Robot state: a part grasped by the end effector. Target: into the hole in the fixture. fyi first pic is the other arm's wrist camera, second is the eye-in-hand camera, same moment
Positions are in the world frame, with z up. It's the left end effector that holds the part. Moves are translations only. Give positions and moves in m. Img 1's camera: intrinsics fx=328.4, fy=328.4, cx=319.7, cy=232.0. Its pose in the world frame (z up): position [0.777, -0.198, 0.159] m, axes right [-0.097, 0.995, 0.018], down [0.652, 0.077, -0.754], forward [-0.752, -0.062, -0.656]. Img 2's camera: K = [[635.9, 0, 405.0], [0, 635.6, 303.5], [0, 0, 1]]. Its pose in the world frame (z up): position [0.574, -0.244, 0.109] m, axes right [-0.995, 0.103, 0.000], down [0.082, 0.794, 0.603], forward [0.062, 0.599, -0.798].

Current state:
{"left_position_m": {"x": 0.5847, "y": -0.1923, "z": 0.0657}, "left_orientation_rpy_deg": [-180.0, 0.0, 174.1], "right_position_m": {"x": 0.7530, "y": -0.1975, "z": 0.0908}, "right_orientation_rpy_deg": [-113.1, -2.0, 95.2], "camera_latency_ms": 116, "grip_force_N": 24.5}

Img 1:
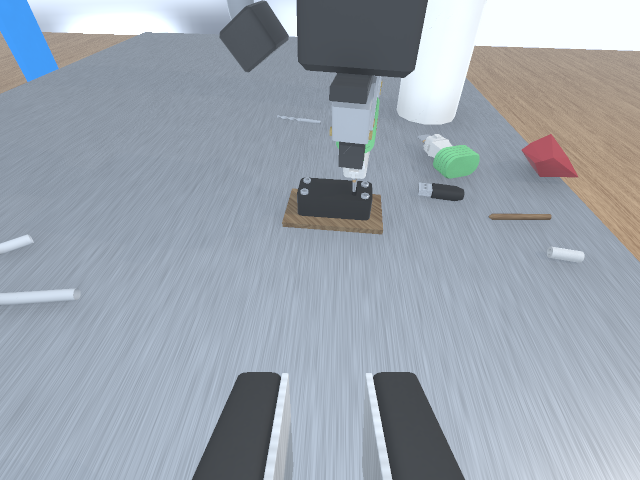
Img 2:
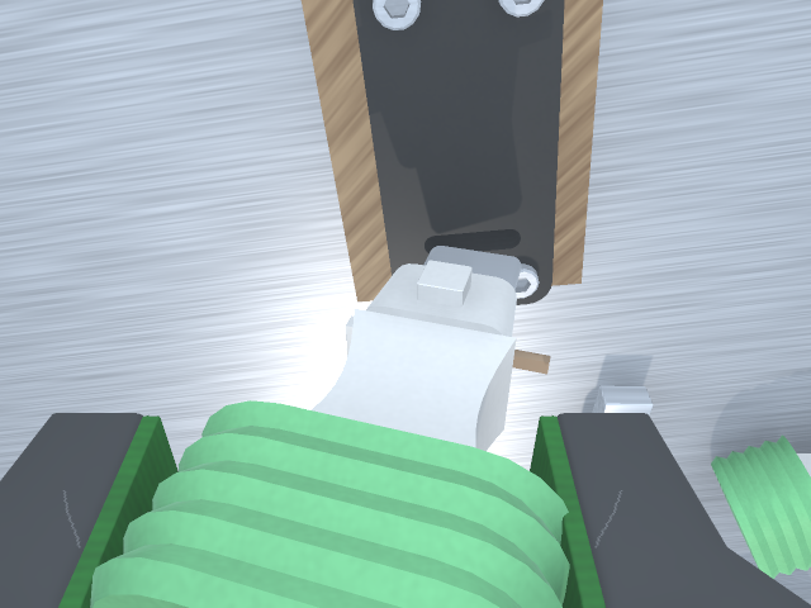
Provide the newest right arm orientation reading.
[-113.1, -2.0, 95.2]
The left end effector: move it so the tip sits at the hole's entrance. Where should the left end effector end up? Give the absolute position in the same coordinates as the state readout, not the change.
{"x": 0.5849, "y": -0.1924, "z": 0.0614}
